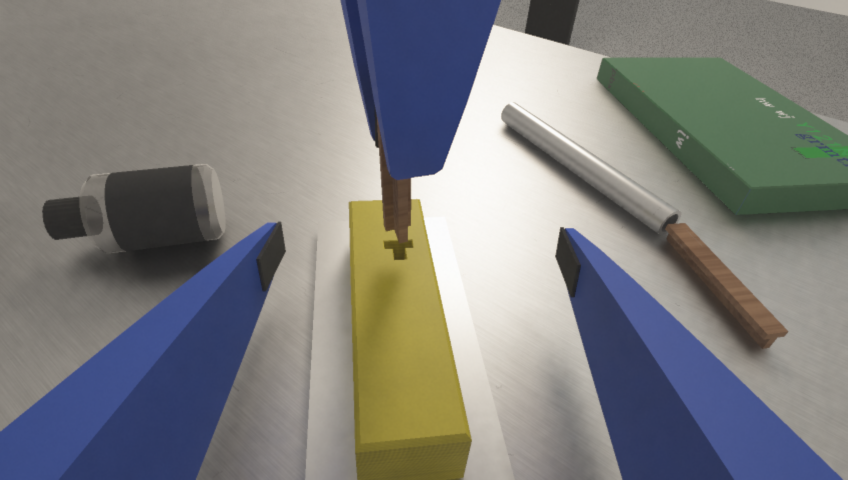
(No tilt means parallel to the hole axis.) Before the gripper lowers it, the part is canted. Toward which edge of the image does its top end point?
Left
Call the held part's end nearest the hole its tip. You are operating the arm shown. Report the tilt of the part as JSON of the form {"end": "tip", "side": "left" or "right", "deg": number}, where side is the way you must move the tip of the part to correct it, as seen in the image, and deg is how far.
{"end": "tip", "side": "left", "deg": 1.6}
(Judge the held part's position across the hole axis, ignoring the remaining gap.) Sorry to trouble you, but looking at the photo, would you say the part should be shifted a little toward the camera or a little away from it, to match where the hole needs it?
away
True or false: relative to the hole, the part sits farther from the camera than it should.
False
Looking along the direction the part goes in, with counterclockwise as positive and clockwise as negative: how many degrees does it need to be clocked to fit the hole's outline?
-10.8°
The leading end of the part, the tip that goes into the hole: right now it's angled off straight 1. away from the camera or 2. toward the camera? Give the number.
1
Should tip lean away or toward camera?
toward
